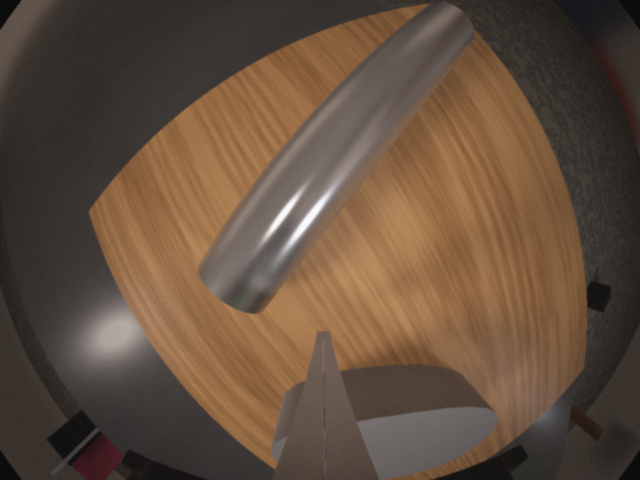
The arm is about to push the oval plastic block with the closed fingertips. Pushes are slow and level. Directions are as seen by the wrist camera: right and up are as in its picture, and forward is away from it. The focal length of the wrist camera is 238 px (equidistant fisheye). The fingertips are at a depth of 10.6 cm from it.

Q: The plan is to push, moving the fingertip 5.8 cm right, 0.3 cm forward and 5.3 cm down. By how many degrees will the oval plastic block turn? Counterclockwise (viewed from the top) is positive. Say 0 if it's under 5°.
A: -18

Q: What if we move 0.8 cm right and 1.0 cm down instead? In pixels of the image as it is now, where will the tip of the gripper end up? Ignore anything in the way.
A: [340, 353]

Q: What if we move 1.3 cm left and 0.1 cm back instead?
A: [295, 335]

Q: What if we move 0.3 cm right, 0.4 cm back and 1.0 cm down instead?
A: [330, 358]

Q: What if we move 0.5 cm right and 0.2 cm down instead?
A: [333, 339]
